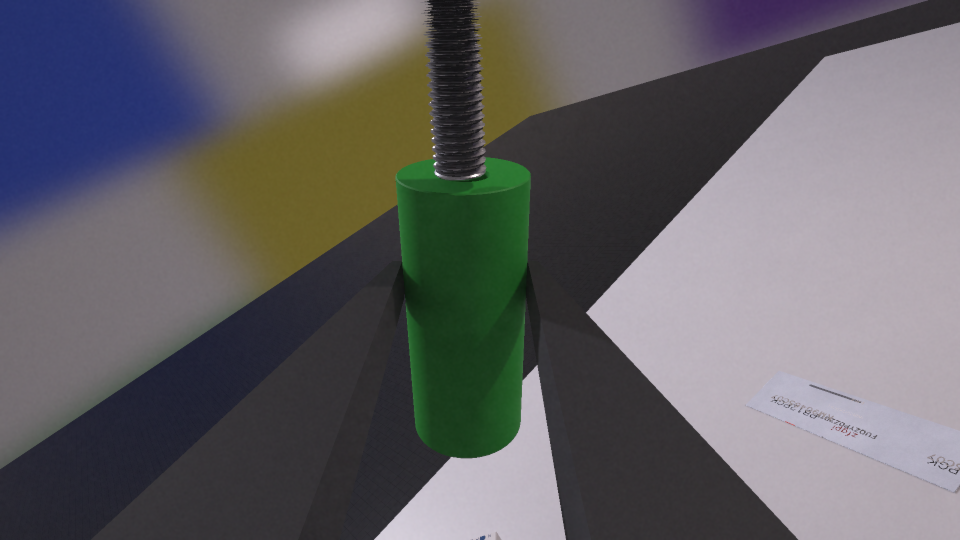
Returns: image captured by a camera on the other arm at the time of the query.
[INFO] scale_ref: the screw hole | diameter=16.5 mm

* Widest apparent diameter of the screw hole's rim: 51 px
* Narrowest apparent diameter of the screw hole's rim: 14 px
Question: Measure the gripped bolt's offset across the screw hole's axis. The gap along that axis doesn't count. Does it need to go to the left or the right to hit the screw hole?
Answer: right
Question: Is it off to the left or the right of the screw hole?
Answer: left
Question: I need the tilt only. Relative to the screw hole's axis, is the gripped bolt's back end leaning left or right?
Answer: Left
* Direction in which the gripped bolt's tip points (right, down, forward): [0.03, 0.88, 0.48]
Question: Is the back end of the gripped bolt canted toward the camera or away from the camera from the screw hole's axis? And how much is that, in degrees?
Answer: Toward, 2°
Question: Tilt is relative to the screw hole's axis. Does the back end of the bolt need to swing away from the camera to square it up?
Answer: Yes
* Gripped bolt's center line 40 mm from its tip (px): x=452, y=26
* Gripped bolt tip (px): x=460, y=173
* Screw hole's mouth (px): x=465, y=174
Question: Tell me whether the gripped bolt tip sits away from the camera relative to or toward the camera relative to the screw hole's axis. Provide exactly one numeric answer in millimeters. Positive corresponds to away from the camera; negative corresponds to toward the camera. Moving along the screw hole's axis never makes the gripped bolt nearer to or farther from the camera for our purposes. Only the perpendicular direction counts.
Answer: -11
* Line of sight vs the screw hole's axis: 74°
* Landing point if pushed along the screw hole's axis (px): x=460, y=185
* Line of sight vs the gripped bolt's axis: 72°
